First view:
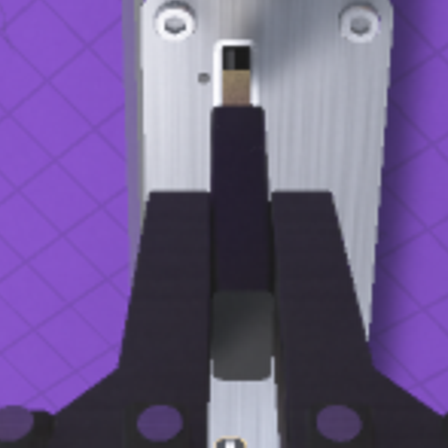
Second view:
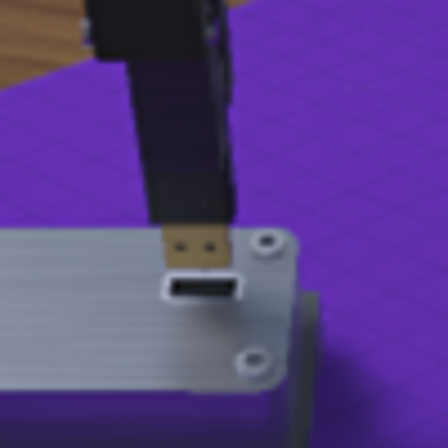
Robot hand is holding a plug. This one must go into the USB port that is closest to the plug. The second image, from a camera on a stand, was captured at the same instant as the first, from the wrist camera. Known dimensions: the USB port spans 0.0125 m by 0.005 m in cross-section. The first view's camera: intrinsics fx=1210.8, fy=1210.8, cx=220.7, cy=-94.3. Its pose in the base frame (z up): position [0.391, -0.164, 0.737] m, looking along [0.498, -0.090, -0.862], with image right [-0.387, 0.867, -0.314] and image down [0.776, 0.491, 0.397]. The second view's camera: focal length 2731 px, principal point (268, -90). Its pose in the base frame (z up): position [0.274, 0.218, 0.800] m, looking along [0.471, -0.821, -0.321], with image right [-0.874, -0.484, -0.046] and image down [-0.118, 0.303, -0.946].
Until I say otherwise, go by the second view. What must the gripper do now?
It's lined up and straight, so push it straight in.
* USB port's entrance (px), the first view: (235, 77)
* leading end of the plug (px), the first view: (235, 100)
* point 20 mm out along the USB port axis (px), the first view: (238, 150)
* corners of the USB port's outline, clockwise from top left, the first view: (221, 45), (251, 45), (250, 109), (220, 109)
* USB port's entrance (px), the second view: (202, 287)
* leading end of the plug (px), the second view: (199, 260)
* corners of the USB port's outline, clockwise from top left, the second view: (170, 277), (237, 277), (235, 297), (167, 297)
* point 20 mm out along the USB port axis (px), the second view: (192, 208)
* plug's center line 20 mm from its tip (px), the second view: (189, 179)
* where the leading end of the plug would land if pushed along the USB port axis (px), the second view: (202, 286)
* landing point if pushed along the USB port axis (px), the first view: (235, 77)
